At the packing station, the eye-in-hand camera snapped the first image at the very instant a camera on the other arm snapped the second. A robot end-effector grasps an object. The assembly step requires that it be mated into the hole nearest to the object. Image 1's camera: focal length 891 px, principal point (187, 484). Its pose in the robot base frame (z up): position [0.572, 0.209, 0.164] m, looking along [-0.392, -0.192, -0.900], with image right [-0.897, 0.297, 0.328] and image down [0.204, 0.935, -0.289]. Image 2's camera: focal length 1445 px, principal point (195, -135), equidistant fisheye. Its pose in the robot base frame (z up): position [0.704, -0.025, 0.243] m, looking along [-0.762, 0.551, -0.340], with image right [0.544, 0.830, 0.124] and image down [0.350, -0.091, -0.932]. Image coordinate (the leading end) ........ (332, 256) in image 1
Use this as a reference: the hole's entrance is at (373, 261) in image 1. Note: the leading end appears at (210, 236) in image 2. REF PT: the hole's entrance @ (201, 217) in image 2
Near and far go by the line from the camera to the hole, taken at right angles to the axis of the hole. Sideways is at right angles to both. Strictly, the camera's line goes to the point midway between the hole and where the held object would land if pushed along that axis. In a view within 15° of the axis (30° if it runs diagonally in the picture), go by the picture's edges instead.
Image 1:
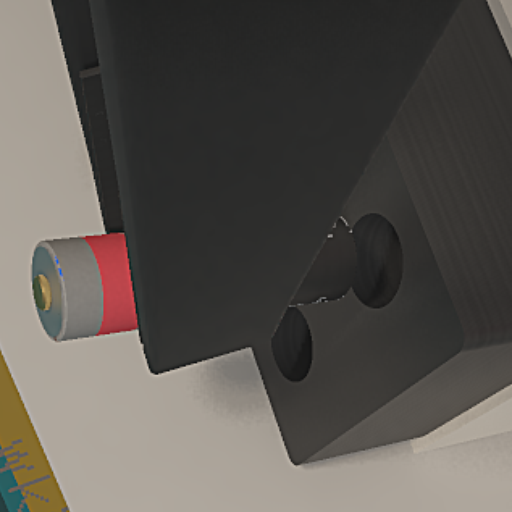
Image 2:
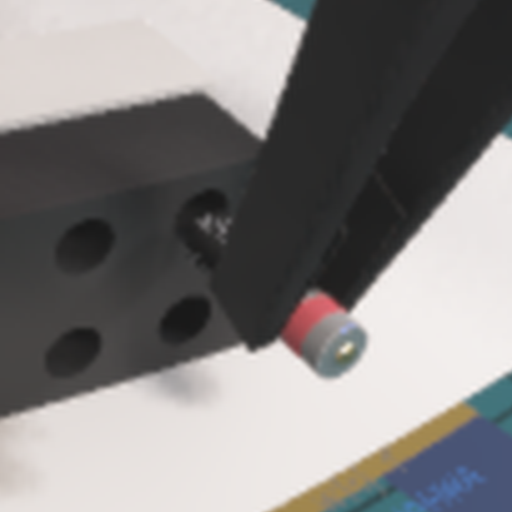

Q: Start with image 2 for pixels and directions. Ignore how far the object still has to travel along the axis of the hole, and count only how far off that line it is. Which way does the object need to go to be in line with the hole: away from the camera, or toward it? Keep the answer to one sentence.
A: It needs to go away from the camera.
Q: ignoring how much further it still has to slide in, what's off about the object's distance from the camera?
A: it's too close
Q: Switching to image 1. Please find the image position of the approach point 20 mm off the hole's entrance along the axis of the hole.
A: (271, 274)
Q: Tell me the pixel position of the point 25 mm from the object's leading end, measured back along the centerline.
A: (200, 273)
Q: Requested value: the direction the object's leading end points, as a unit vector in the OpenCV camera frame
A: [0.89, -0.21, 0.41]
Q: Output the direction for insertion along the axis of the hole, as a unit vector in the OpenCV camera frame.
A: [0.90, -0.20, 0.39]
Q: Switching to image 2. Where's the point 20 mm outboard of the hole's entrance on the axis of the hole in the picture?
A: (249, 261)
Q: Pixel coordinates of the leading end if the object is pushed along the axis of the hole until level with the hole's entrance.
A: (194, 220)
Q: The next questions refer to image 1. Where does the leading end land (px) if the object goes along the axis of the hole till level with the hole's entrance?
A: (367, 252)
